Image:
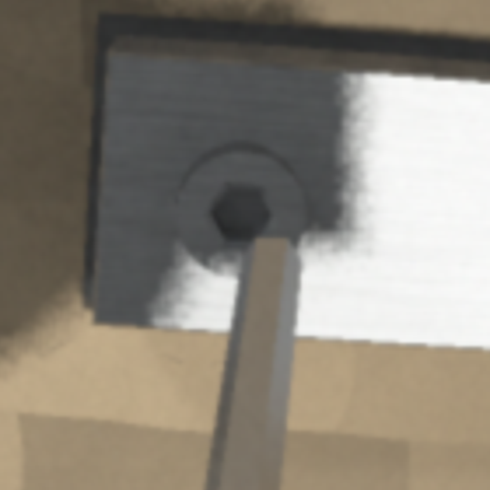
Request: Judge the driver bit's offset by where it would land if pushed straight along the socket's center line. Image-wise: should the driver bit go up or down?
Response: Up

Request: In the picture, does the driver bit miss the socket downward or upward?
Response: It misses downward in the picture.

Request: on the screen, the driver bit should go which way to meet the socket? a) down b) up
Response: b

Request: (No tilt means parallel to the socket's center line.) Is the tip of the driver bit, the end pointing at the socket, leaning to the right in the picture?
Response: Yes

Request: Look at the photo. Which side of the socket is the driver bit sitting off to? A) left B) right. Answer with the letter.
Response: B

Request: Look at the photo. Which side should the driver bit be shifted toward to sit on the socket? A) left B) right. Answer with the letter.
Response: A

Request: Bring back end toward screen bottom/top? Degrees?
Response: Toward screen top, 19°

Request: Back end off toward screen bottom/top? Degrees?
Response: Toward screen bottom, 19°
